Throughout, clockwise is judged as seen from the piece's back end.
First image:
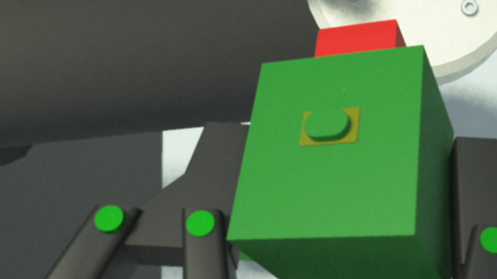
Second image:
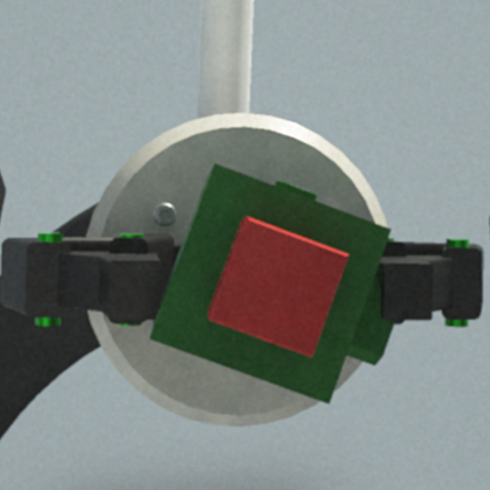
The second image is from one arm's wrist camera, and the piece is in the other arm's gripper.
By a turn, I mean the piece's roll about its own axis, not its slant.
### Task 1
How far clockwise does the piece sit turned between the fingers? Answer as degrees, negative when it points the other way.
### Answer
-19
